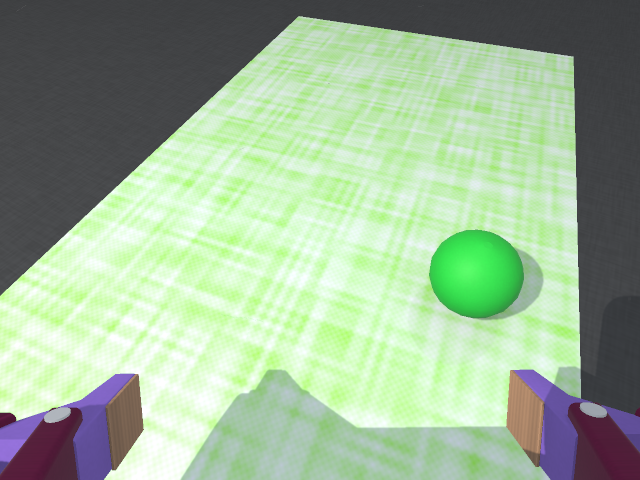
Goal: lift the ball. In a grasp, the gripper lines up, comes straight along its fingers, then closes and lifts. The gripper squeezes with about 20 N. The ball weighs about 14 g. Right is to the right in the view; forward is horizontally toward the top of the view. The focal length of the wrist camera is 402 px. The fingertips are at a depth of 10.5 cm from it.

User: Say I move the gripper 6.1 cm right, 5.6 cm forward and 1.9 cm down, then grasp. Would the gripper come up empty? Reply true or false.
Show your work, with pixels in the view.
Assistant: Open fingertips: [358, 269] and [606, 266]
Their height above the table: 2.3 cm
Way in: clear.
The fingers overlap it by 1.2 cm from their tips.
Width at the pads: 3.2 cm
Once gripped, the pads press on it about 20° from head-on.
Weight: about 14 g
Center of mass: [474, 273]
The pads can hold that.
Answer: false

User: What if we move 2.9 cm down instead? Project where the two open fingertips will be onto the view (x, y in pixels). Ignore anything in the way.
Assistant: [173, 433] and [475, 430]
